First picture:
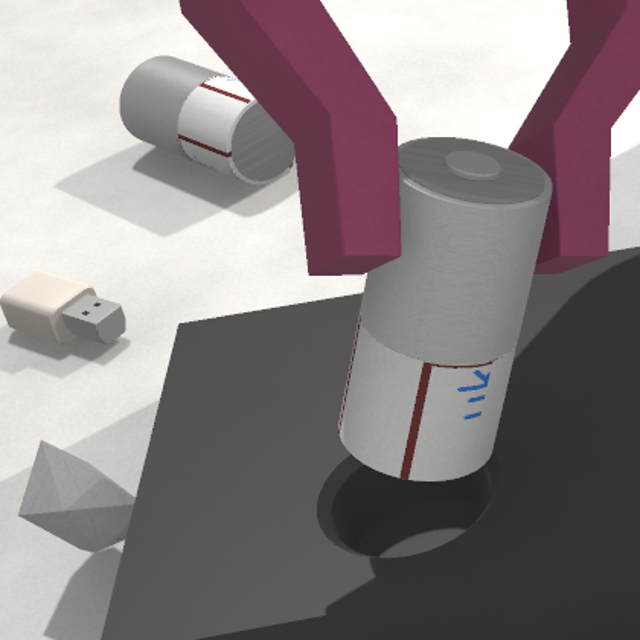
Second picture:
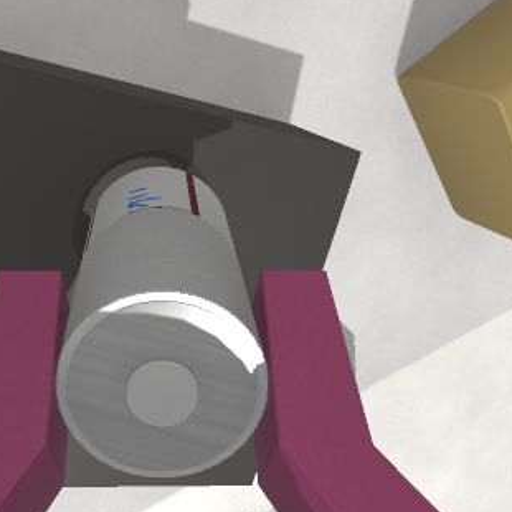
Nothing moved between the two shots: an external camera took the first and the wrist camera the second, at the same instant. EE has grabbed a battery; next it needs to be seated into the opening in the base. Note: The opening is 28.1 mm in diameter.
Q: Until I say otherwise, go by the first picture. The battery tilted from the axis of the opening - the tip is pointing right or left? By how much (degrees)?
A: Left, 21 degrees

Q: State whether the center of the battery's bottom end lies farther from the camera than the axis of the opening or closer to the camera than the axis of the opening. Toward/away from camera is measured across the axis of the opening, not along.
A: Closer

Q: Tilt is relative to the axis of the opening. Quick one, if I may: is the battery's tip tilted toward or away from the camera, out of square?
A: Toward

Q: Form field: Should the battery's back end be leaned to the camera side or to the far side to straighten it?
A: The back end should be leaned 3° to the camera side.
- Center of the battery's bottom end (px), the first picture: [416, 436]
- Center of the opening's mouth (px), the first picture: [409, 489]
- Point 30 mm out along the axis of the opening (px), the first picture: [374, 353]
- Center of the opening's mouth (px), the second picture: [146, 224]
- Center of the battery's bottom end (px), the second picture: [158, 231]
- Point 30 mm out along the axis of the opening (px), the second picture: [209, 283]
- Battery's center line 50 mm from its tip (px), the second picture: [162, 389]
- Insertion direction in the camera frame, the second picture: [-0.37, -0.23, 0.90]
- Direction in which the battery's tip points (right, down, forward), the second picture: [0.00, -0.25, 0.97]
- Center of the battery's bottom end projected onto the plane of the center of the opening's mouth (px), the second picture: [134, 208]
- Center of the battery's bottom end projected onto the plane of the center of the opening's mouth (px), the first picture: [431, 496]

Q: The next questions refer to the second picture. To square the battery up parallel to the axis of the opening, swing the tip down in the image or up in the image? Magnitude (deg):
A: 0 degrees

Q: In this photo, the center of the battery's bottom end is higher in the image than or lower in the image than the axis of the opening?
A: Higher

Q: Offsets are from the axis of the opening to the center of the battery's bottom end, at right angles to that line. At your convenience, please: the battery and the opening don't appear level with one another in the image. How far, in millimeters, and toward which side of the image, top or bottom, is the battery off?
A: Toward the top, 4 mm
